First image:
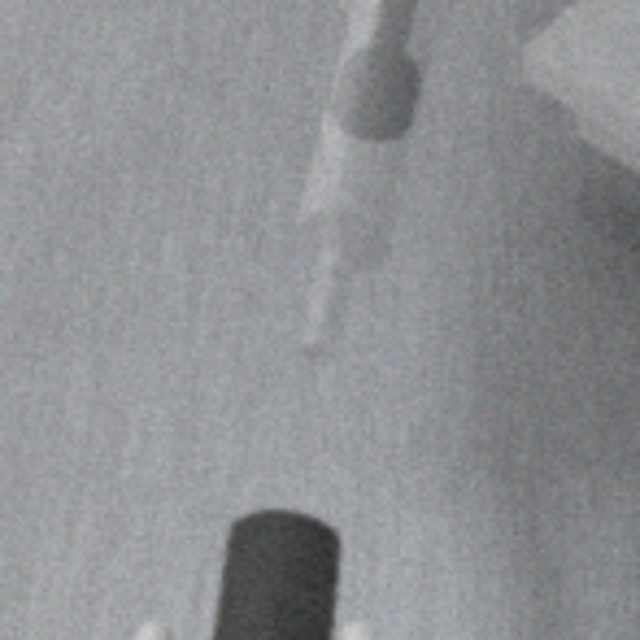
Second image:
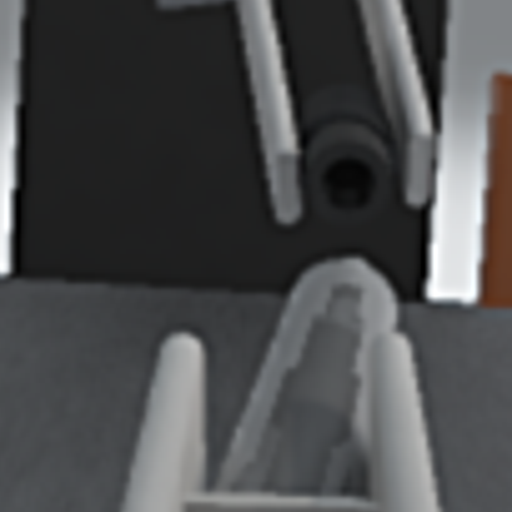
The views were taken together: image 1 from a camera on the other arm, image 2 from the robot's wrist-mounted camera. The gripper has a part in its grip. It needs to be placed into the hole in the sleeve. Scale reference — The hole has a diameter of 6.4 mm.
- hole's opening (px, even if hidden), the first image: x=284, y=542
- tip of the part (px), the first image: x=316, y=354
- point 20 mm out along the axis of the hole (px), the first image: x=306, y=366
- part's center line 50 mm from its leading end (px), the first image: x=393, y=27
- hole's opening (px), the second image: x=348, y=184
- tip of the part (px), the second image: x=353, y=273
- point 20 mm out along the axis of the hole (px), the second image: x=352, y=222
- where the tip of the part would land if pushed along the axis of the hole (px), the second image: x=348, y=220
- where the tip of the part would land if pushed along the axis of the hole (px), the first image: x=290, y=568
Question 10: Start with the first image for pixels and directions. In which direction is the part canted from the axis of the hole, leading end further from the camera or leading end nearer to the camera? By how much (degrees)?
further, 1°
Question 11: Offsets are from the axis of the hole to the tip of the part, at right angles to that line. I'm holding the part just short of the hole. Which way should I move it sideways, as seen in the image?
Left.
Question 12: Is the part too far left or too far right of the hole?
right
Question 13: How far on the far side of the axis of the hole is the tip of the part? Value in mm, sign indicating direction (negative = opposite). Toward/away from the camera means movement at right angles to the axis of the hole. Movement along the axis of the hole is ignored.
4.3
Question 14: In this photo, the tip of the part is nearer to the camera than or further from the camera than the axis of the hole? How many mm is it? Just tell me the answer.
further, 4.3 mm
